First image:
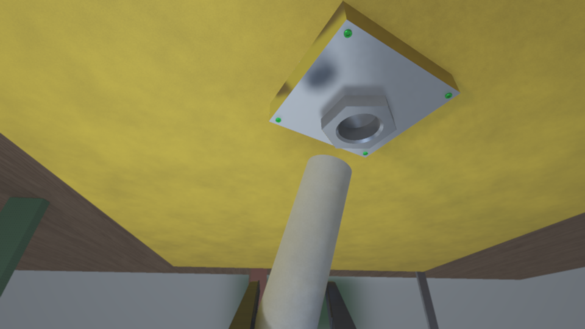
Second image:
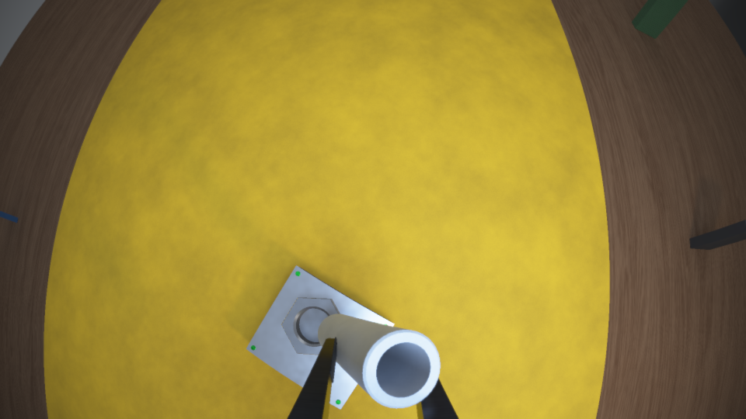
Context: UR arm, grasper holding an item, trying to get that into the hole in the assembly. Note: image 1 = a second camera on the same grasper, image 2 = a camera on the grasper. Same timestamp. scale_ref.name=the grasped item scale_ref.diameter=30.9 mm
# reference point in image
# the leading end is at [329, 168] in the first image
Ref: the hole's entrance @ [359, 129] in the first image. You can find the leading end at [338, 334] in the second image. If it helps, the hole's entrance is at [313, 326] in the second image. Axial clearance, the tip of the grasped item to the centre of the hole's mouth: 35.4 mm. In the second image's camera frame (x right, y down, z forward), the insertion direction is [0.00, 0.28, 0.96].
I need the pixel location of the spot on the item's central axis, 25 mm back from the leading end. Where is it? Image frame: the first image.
[320, 200]
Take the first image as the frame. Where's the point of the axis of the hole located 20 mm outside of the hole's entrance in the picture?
[362, 151]
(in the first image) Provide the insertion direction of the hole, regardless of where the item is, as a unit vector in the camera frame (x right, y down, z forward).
[0.00, -0.85, 0.53]
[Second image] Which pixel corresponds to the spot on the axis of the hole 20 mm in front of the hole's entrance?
[308, 328]
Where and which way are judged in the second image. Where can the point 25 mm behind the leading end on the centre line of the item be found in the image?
[346, 338]
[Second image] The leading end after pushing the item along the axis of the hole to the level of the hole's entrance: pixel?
[343, 329]
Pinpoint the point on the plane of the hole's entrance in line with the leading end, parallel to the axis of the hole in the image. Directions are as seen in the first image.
[325, 128]
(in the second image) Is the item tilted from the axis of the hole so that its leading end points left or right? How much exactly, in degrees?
17° left
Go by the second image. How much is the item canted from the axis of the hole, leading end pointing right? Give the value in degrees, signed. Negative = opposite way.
-17
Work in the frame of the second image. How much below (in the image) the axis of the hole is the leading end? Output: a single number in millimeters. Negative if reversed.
+1.5
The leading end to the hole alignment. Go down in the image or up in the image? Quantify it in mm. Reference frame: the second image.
1.5 mm up
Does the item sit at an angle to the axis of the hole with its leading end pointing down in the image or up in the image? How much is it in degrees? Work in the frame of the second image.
0°
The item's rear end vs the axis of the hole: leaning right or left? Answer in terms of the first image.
Left
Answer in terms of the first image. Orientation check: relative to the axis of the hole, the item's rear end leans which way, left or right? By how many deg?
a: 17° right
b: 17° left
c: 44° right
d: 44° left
b
